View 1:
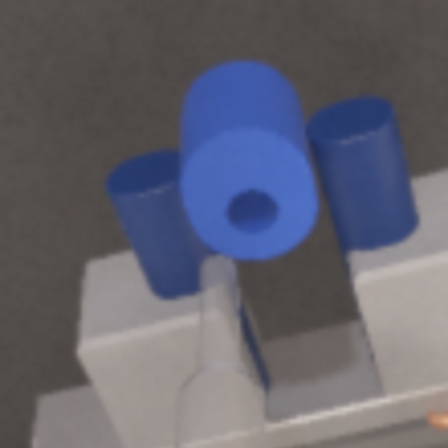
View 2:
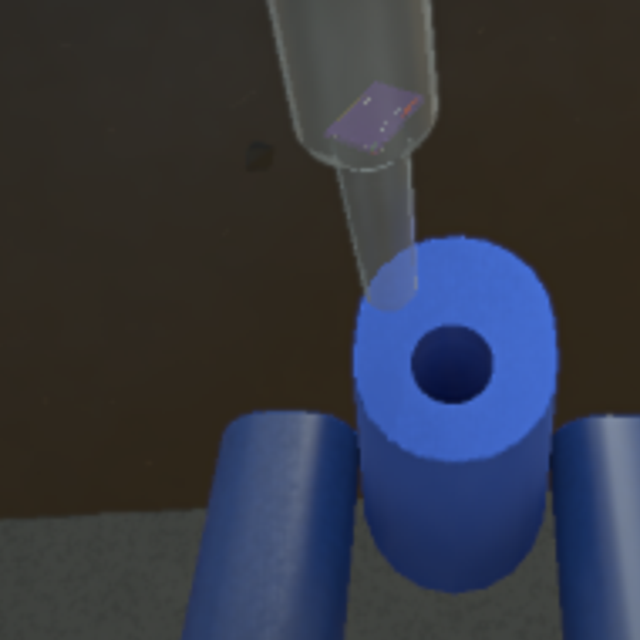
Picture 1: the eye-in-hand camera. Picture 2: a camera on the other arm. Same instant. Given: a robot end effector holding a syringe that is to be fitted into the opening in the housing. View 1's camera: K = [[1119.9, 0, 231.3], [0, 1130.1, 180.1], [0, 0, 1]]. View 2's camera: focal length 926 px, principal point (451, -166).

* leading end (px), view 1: (219, 267)
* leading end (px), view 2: (390, 285)
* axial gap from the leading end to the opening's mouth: 9.6 mm
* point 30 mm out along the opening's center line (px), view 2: (453, 76)
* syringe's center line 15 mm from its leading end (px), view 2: (372, 159)
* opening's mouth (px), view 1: (252, 212)
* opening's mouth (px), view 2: (452, 362)
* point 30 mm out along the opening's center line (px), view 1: (264, 370)
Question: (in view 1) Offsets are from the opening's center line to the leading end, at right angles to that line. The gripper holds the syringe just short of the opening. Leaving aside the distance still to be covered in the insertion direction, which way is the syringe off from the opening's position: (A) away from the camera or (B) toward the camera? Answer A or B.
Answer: A
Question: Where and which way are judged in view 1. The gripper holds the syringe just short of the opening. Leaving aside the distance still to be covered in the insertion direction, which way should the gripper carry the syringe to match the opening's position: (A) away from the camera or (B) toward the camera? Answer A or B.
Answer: B
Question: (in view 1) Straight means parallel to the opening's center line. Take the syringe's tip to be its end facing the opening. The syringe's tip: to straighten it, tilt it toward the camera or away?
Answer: Away, by 6.9°.
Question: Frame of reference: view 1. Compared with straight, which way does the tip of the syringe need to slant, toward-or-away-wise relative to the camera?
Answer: Away from the camera
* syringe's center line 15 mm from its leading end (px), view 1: (219, 361)
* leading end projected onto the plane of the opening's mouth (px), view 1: (217, 222)
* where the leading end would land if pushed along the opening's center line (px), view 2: (393, 365)
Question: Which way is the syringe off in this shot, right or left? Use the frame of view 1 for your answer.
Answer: It's off to the left.
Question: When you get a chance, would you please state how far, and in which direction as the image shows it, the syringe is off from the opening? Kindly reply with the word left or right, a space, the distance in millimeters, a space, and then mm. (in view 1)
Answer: left 4.5 mm
